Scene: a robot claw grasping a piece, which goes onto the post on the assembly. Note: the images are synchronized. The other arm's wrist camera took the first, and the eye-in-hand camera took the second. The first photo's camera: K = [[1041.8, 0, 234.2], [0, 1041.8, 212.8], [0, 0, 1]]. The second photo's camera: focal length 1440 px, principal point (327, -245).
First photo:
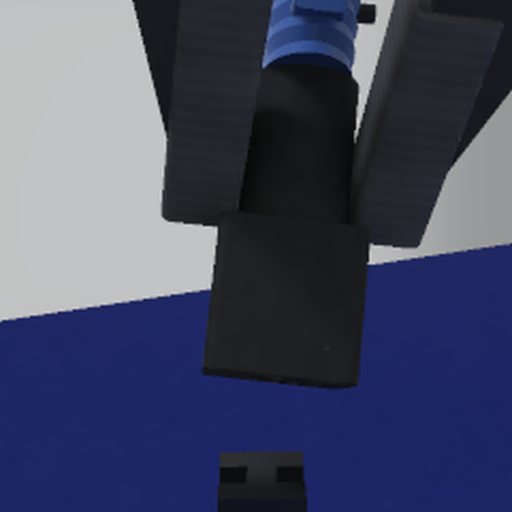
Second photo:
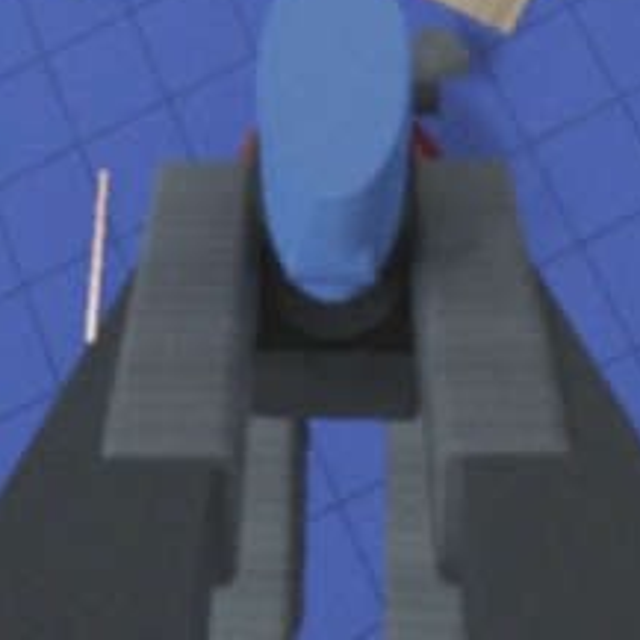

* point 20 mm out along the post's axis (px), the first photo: (259, 344)
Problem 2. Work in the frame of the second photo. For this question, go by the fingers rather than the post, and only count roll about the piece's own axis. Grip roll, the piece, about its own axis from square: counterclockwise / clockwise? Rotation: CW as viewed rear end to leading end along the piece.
clockwise
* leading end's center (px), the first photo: (275, 380)
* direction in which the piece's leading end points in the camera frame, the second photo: [0.00, 0.68, 0.74]
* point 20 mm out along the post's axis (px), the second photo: (305, 370)
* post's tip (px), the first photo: (261, 474)
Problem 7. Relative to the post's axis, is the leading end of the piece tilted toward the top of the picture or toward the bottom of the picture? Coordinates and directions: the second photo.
down
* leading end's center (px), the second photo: (333, 330)
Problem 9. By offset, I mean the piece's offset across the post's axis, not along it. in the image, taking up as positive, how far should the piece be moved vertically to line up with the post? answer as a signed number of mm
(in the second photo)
-3 mm
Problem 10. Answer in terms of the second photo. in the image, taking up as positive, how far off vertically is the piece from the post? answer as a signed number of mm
+3 mm
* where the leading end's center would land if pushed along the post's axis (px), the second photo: (348, 313)
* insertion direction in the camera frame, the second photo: [0.15, 0.22, 0.96]
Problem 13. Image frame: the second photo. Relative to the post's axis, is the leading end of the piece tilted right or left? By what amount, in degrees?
left, 7 deg
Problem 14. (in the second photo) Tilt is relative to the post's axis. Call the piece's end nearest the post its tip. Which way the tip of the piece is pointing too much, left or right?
It points too much to the left.
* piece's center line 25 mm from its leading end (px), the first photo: (292, 204)
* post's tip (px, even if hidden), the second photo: (331, 340)
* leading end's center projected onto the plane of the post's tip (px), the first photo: (276, 461)
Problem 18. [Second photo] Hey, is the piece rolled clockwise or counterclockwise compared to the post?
counterclockwise
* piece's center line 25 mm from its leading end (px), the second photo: (334, 239)
